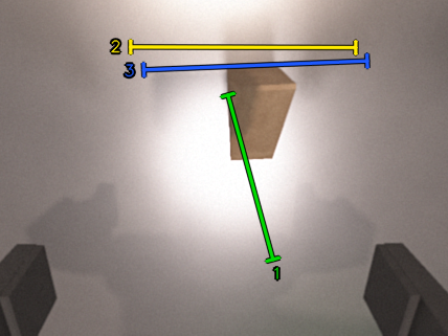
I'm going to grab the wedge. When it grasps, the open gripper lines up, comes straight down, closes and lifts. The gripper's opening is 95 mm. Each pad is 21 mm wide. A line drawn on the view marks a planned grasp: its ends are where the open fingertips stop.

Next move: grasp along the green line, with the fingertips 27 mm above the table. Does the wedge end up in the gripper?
No.
